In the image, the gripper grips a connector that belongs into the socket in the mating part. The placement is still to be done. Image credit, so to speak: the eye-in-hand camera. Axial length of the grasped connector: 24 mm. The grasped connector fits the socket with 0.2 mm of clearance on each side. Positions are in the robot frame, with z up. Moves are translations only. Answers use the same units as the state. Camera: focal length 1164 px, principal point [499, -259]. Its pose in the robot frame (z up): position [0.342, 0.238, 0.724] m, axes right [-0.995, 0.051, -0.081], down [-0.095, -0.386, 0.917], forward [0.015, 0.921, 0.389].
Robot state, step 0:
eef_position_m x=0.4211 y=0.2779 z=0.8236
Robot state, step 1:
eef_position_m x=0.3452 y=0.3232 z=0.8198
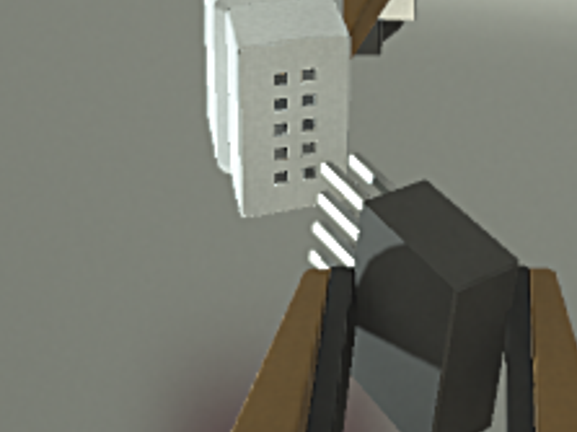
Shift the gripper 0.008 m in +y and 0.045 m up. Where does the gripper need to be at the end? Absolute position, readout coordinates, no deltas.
x=0.3452 y=0.3312 z=0.8648

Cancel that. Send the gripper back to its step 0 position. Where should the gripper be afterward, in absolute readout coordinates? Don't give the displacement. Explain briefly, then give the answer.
Now at x=0.3452 y=0.3232 z=0.8198
Move by x=0.0759 y=-0.0453 z=0.0038
x: 0.3452 + 0.0759 = 0.4211
y: 0.3232 - 0.0453 = 0.2779
z: 0.8198 + 0.0038 = 0.8236
Answer: x=0.4211 y=0.2779 z=0.8236

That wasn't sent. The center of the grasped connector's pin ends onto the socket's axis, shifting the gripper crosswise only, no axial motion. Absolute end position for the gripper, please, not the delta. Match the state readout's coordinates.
x=0.3456 y=0.3228 z=0.8215
